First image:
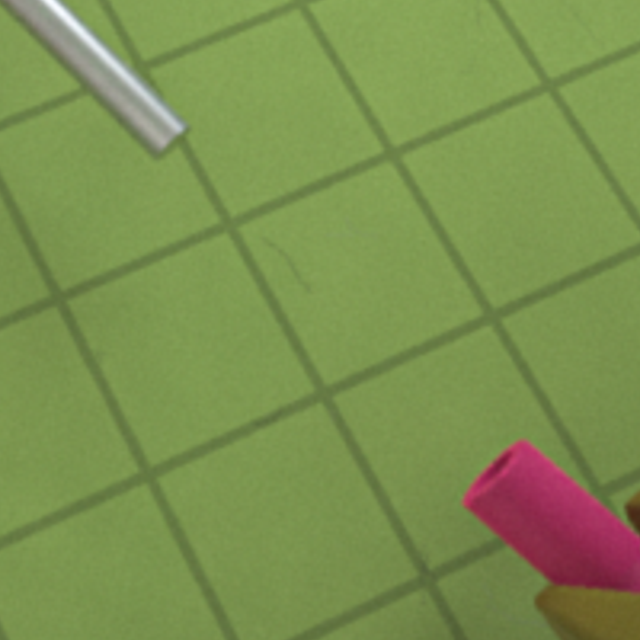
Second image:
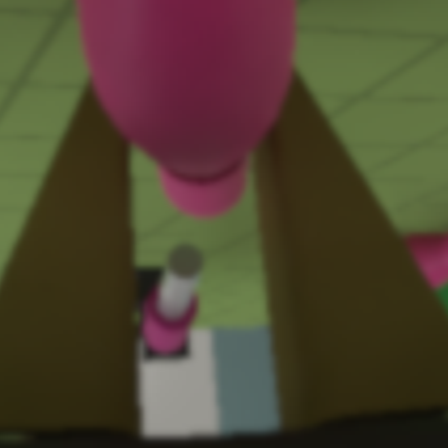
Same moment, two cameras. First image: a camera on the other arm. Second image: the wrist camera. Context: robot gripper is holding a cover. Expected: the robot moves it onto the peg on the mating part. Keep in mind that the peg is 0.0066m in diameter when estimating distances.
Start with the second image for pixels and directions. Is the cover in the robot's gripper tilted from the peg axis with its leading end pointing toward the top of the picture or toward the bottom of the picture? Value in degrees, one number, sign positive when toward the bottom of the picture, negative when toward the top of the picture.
1
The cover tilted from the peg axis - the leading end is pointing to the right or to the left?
Right
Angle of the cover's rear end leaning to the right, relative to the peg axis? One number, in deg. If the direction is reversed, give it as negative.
-5
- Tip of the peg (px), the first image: (173, 144)
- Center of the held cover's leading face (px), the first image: (492, 471)
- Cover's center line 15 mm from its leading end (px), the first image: (591, 556)
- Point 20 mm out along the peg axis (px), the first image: (281, 251)
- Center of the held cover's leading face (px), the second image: (204, 175)
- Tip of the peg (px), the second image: (185, 261)
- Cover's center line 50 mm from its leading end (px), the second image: (189, 34)
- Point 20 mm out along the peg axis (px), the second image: (191, 241)
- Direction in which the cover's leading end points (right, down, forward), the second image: [-0.01, 0.37, 0.93]
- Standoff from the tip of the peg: 57.2 mm
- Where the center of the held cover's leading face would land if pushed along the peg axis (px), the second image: (184, 251)
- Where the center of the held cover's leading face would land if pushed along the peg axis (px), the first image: (170, 149)
